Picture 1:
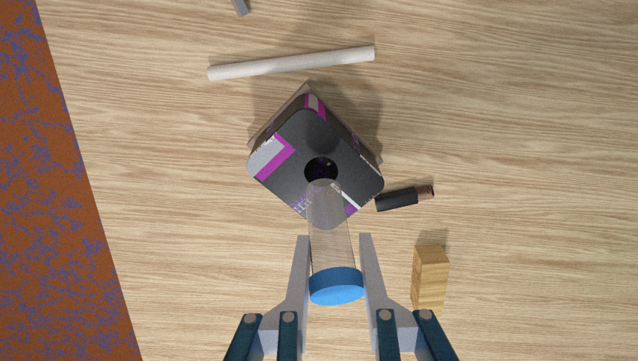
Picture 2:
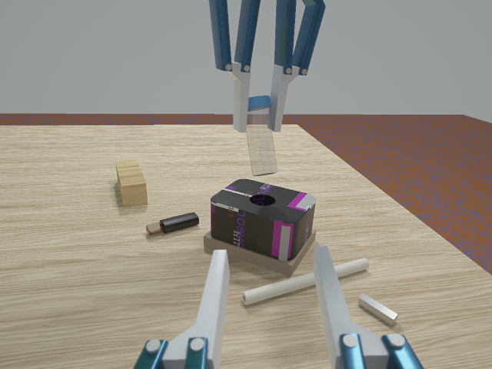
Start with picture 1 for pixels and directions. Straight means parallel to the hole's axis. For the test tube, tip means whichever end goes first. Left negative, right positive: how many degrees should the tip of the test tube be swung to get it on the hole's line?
4°
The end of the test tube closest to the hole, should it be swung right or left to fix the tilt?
It should be swung right.
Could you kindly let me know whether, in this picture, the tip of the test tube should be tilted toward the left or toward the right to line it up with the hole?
The tip should be tilted toward the right.
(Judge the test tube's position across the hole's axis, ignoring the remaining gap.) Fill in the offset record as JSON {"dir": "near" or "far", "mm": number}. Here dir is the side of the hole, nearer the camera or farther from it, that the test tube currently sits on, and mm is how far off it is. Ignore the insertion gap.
{"dir": "near", "mm": 2}
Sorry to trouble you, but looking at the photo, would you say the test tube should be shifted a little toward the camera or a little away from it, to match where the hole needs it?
away
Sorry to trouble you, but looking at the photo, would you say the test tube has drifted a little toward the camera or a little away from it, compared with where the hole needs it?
toward
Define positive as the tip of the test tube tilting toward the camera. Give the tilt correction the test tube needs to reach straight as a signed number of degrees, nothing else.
-21
